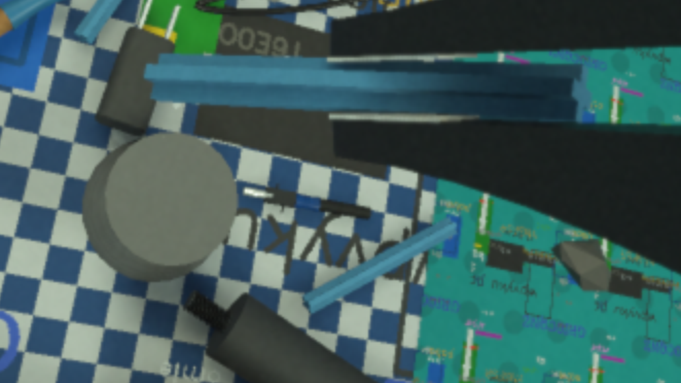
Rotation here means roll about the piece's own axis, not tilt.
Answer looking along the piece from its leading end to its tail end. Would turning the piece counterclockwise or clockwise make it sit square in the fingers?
Clockwise
